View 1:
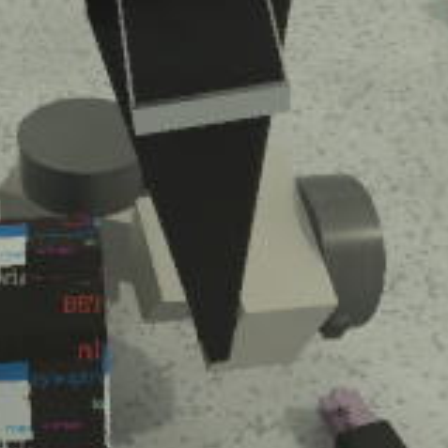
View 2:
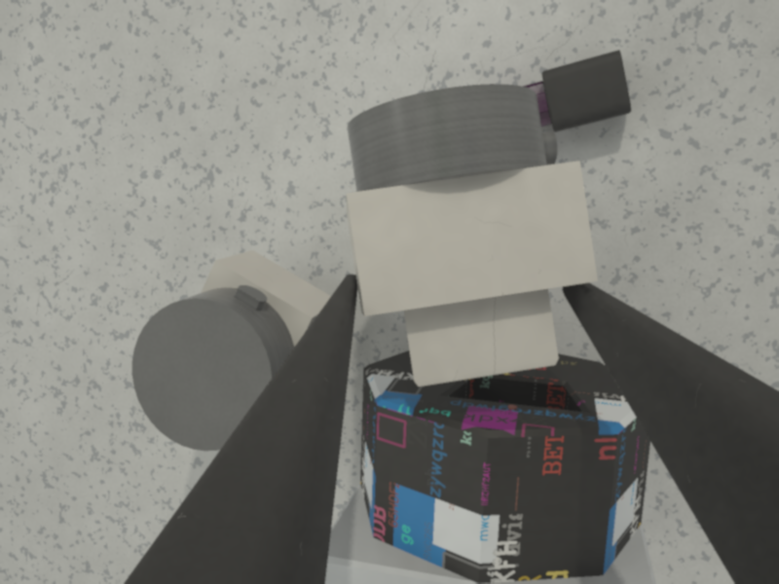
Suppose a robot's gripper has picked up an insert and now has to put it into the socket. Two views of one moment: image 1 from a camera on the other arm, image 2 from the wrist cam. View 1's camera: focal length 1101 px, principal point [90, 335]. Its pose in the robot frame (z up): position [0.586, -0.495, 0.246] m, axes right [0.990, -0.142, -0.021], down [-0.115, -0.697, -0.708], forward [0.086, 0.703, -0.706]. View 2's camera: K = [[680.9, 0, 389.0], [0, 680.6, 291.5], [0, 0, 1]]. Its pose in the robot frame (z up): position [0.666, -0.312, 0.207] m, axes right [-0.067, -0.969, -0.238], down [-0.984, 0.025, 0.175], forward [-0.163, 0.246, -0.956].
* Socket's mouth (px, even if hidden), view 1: [104, 347]
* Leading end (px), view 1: [141, 268]
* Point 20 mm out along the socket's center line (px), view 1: [182, 343]
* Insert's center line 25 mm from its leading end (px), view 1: [234, 260]
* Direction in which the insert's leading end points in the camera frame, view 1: [-0.96, 0.10, -0.26]
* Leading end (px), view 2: [479, 371]
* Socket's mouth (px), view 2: [516, 389]
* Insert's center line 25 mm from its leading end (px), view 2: [462, 256]
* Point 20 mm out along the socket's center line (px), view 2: [521, 309]
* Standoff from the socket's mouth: 10 mm
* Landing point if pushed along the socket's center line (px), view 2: [476, 413]
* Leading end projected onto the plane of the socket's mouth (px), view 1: [102, 270]
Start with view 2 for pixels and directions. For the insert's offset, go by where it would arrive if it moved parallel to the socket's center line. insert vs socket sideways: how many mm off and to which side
9 mm, left
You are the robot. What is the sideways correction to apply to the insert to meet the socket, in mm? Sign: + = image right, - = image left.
+9 mm
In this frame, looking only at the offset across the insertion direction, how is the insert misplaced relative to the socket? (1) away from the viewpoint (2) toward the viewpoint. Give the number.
2
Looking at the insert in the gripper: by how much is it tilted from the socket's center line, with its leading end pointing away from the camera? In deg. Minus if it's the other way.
-9
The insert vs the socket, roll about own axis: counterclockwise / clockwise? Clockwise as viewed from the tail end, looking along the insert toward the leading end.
Counterclockwise
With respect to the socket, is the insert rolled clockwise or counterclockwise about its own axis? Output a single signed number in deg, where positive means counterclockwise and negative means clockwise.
18
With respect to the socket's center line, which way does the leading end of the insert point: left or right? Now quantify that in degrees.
12 deg right
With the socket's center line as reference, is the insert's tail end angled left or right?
Left
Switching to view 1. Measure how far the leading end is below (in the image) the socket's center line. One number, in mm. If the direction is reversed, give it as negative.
-19
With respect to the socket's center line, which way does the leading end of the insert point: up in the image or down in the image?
Down
